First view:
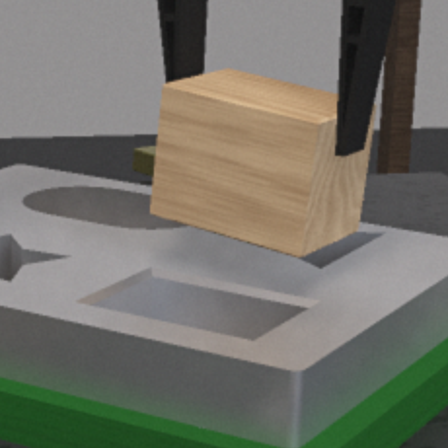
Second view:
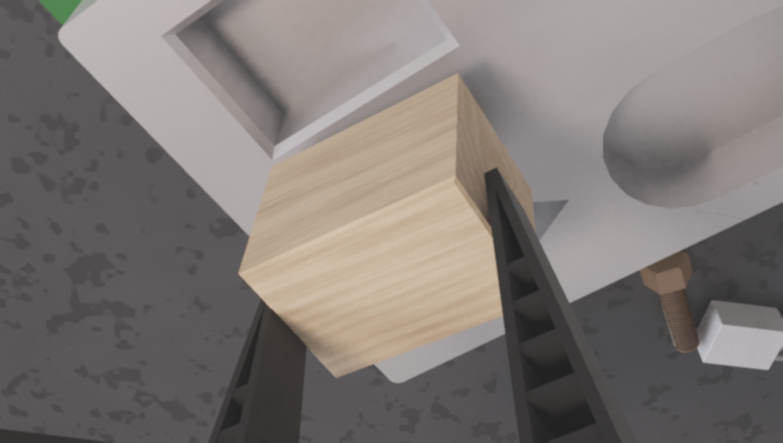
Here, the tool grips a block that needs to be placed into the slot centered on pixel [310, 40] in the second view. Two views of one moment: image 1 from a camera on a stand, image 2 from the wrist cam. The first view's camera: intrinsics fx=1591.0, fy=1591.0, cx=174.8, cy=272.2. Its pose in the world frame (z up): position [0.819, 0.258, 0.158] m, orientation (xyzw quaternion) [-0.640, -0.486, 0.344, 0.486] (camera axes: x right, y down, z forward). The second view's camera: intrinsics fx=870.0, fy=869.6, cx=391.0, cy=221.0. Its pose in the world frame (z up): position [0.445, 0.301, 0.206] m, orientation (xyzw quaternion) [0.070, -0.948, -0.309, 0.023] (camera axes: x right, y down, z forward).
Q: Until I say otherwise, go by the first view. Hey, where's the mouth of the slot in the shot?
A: [198, 301]

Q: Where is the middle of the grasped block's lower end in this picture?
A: [254, 223]

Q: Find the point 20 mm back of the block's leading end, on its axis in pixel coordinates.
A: [263, 152]

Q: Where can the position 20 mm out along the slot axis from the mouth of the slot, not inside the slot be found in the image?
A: [201, 226]

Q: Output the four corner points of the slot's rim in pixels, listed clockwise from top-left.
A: [84, 301], [153, 269], [311, 301], [250, 337]

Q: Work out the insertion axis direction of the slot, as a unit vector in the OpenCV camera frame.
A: [-0.03, 0.96, 0.29]

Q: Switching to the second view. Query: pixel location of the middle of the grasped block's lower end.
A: [401, 176]

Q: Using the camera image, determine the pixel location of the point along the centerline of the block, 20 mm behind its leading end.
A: [395, 234]

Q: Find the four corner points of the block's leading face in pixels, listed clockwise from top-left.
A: [276, 165], [456, 75], [527, 187], [355, 260]

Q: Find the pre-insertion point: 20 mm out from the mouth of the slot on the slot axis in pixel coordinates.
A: [302, 83]

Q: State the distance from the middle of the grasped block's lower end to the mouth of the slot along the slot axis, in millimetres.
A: 13

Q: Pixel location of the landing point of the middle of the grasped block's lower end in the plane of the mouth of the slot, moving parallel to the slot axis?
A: [401, 145]

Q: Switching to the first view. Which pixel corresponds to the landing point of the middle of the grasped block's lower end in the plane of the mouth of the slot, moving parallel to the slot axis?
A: [252, 270]

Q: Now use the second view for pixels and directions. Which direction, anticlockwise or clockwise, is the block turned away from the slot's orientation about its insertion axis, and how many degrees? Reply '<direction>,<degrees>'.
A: clockwise,3

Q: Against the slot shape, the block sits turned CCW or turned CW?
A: CW

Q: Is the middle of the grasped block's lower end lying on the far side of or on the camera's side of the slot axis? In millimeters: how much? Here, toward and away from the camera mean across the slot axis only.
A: 24 mm to the far side

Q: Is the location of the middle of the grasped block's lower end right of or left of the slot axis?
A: Right

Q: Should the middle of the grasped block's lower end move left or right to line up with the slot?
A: Left

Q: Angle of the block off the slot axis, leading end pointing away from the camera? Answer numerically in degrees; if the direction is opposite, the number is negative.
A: -3

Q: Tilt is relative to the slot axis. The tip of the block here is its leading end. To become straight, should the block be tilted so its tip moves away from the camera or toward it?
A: It should be tilted so its tip moves away from the camera.
